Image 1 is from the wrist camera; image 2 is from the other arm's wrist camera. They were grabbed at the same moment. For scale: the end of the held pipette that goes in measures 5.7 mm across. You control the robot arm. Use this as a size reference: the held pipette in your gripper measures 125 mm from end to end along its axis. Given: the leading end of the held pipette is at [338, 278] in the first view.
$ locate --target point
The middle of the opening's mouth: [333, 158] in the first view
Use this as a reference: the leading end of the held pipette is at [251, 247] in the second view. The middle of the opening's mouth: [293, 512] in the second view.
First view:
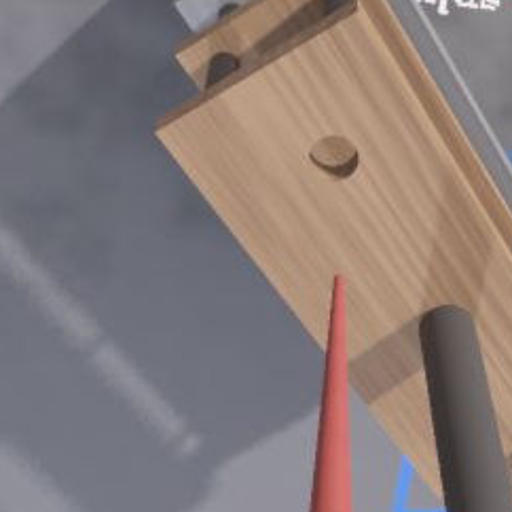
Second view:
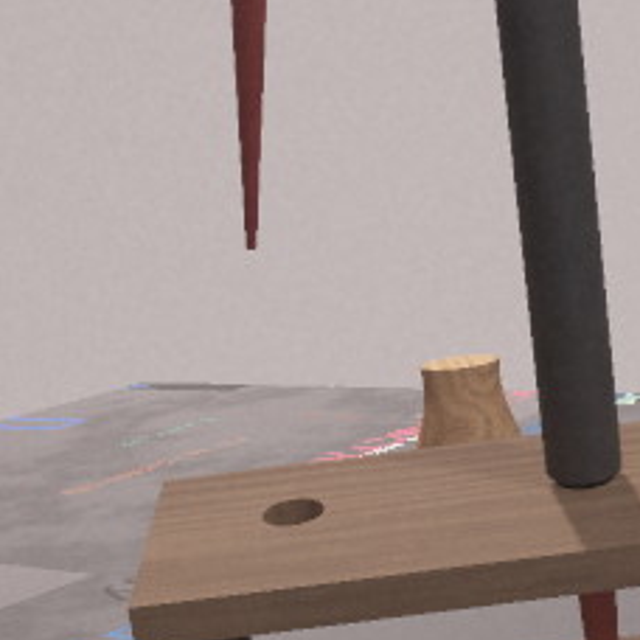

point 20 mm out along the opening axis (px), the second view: [268, 344]
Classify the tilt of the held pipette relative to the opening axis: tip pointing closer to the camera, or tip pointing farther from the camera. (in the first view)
closer
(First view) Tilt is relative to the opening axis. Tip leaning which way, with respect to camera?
Toward the camera.
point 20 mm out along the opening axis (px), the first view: [337, 230]
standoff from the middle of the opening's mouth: 31.2 mm
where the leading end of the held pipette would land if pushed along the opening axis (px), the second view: [291, 512]
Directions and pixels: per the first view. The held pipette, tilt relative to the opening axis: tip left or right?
right
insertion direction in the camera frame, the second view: [0.09, 0.95, 0.29]
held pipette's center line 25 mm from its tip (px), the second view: [249, 26]
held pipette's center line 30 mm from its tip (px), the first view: [331, 493]
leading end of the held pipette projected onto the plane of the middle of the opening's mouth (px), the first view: [332, 157]
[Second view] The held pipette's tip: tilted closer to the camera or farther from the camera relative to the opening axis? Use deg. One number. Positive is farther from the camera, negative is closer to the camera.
+9.3
